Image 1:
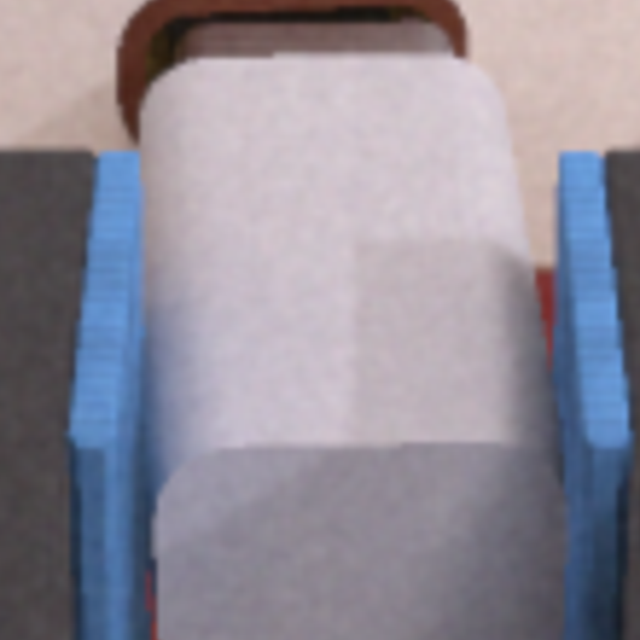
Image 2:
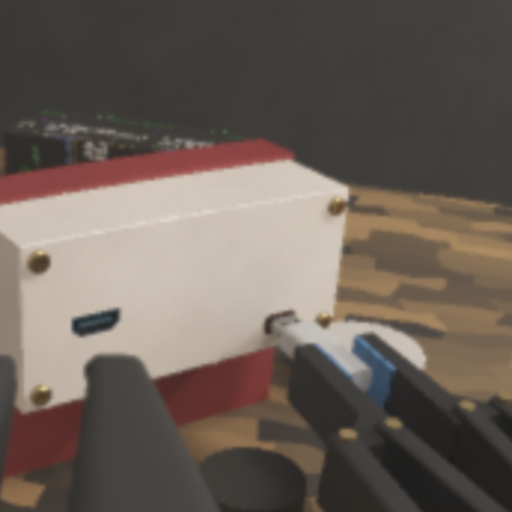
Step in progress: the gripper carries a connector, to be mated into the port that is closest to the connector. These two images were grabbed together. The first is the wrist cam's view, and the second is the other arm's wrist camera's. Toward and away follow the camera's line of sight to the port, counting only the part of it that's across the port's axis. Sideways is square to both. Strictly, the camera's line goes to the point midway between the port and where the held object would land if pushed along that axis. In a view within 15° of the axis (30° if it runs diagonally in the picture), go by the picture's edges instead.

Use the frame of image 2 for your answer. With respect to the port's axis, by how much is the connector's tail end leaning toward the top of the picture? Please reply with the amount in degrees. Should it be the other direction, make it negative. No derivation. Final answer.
-5

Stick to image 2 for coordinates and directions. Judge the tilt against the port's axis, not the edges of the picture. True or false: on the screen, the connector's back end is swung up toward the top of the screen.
False

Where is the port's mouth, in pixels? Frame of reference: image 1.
[293, 71]

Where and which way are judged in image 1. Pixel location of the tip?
[313, 74]

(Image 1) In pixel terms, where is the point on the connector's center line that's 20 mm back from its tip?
[333, 289]

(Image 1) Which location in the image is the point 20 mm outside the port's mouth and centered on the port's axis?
[360, 259]

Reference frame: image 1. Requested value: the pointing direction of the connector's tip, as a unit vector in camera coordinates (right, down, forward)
[-0.04, -0.46, 0.89]

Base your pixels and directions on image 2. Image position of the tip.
[282, 322]

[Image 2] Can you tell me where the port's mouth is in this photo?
[279, 322]

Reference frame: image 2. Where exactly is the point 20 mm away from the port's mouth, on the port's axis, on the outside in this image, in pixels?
[317, 346]

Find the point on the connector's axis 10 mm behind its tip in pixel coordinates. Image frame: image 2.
[298, 336]

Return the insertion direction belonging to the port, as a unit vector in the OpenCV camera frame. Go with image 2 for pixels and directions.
[-0.54, -0.46, 0.71]

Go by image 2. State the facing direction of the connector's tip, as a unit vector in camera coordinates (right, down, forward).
[-0.46, -0.51, 0.73]

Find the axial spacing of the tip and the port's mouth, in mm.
1

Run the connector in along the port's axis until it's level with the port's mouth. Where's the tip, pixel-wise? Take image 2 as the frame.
[281, 321]

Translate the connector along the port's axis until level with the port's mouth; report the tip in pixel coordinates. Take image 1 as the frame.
[311, 68]

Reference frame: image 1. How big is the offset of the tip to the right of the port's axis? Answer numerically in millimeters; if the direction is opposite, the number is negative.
1

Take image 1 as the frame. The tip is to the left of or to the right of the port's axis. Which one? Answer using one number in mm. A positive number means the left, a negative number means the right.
-1
